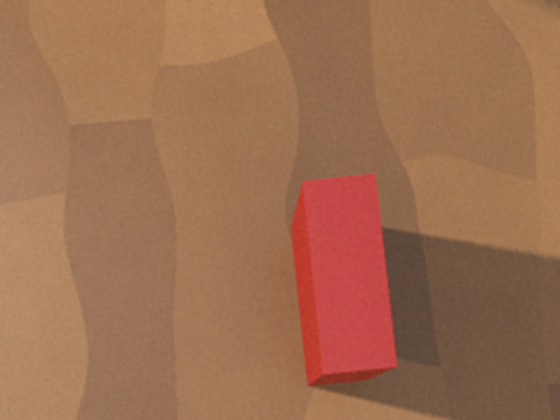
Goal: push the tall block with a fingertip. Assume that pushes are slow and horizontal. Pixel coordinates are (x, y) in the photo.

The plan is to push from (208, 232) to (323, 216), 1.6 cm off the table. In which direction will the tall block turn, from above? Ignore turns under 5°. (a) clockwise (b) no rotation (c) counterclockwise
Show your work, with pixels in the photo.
In the photo, it goes mostly right.
The center of mass is at (337, 289). Projected to the push's height, it's at (332, 298).
The push's line passes above the center of mass.
Pushing right, above the center of mass, turns it clockwise.
Answer: a
